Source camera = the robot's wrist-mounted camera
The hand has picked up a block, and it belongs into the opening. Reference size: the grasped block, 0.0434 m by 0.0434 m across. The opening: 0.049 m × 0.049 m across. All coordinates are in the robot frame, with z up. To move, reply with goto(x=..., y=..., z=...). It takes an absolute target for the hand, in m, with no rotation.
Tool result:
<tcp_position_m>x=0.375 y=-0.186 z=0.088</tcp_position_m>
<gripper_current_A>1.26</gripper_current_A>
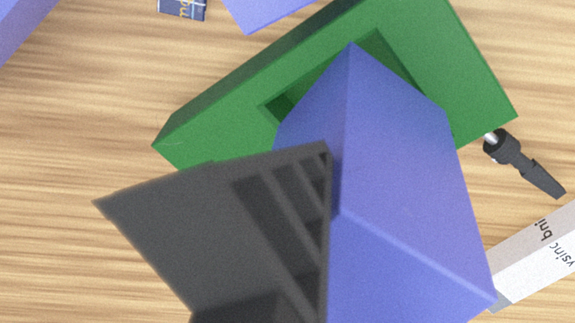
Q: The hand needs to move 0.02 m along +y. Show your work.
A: Now at x=0.375 y=-0.186 z=0.088
Move by x=0.000 y=0.020 z=0.000
x: 0.375 + 0.000 = 0.375
y: -0.186 + 0.020 = -0.166
z: 0.088 + 0.000 = 0.088
So: goto(x=0.375, y=-0.166, z=0.088)
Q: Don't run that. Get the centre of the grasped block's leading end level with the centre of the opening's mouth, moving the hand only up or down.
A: goto(x=0.375, y=-0.186, z=0.088)
